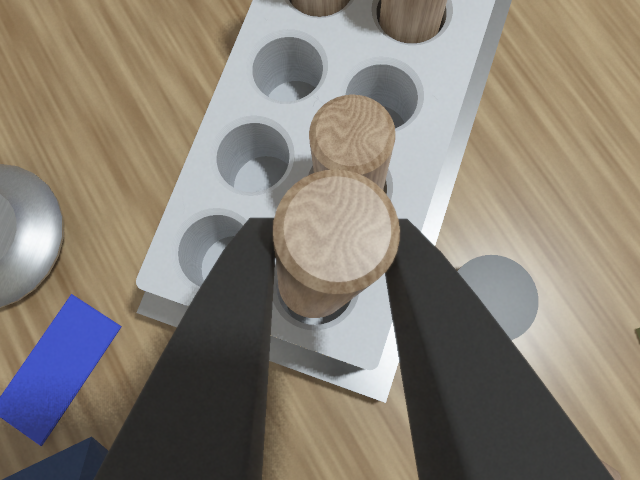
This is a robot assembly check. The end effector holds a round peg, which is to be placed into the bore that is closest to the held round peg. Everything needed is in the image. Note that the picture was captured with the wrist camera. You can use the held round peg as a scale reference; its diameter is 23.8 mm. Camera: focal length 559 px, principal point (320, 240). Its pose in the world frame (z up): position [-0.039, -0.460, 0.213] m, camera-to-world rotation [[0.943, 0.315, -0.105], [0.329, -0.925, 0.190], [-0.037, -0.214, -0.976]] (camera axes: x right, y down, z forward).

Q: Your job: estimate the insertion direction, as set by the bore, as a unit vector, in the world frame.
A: [0.00, 0.00, -1.00]
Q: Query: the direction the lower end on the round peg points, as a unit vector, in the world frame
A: [-0.10, -0.01, -0.99]
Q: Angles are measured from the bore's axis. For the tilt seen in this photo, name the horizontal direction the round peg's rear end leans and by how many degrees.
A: Right, 6°
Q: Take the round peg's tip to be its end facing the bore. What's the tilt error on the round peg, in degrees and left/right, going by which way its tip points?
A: 6° left
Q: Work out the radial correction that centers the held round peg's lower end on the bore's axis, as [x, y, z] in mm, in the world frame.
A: [-0.1, 0.0, 0.0]
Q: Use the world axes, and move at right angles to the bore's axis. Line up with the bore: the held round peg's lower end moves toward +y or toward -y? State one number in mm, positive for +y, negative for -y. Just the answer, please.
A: 0.0
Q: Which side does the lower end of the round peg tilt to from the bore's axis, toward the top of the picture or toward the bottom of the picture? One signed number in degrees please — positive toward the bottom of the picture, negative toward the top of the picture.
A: -1
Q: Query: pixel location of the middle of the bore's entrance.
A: (314, 284)
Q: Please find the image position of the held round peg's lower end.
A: (314, 282)
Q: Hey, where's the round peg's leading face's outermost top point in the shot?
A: (314, 253)
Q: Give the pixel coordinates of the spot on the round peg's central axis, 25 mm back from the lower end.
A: (318, 272)
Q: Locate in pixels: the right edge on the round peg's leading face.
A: (343, 282)
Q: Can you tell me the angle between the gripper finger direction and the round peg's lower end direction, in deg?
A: 44 degrees
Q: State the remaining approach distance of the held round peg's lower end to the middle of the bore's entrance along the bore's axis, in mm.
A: Hard to tell from nearly end-on: about 0 to 12 mm. A look from the side would settle it.
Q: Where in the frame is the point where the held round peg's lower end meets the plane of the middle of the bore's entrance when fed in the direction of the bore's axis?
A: (315, 285)
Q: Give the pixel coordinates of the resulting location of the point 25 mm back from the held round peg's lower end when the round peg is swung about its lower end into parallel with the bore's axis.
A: (310, 270)
